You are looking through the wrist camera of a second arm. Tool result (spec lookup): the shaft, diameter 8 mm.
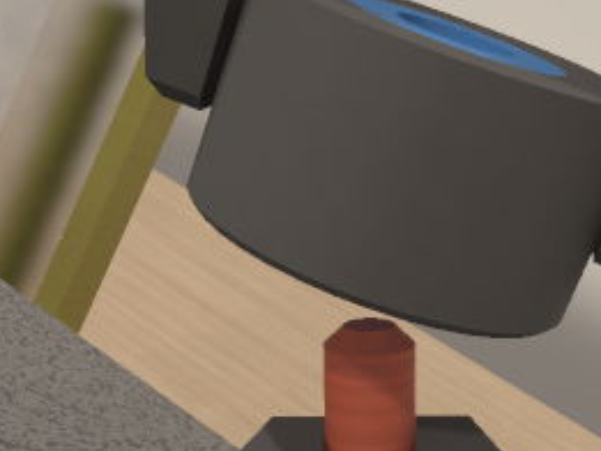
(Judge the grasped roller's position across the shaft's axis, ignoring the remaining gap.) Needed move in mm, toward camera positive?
1.8 mm

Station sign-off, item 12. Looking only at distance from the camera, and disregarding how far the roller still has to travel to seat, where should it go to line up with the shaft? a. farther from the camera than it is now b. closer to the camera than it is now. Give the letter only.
b

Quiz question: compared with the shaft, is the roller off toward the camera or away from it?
Away from it

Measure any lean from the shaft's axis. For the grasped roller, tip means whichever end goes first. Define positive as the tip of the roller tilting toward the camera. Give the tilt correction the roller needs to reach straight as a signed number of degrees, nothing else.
4

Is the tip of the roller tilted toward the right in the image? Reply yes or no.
no
